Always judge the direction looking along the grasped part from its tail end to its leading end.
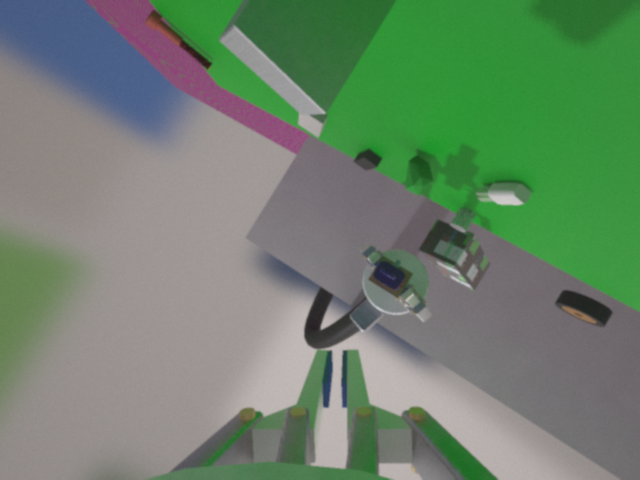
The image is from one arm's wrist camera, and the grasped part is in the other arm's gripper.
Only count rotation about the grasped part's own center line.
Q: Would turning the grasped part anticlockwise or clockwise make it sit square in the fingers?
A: anticlockwise
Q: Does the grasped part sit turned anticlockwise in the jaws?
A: no
